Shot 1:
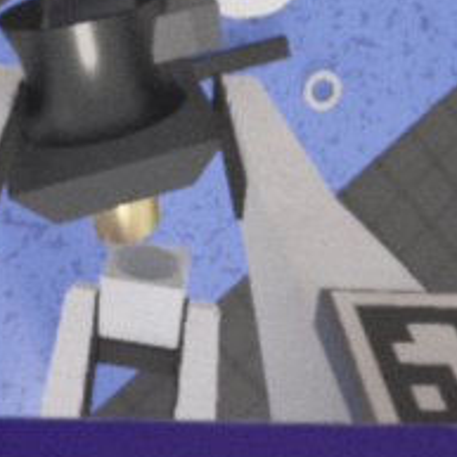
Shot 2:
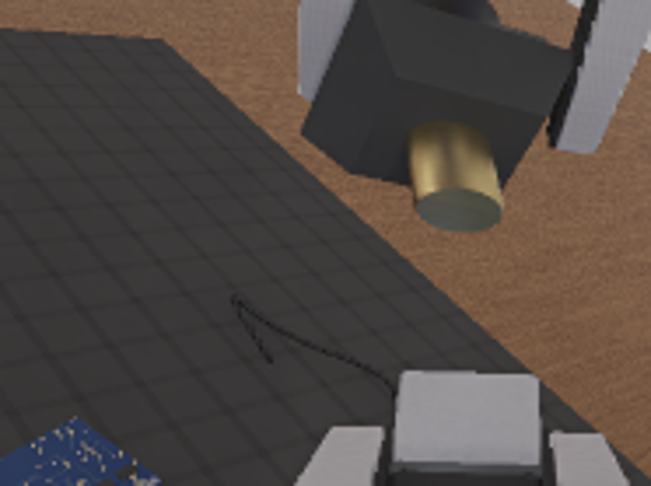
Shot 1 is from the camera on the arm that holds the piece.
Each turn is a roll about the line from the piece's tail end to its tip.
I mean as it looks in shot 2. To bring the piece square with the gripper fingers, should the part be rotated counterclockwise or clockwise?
counterclockwise
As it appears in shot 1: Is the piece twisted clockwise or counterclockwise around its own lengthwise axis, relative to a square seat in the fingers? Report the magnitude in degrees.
13° counterclockwise
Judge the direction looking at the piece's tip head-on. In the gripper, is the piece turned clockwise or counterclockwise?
clockwise
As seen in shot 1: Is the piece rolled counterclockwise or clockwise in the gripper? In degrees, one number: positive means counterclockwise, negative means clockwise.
+13
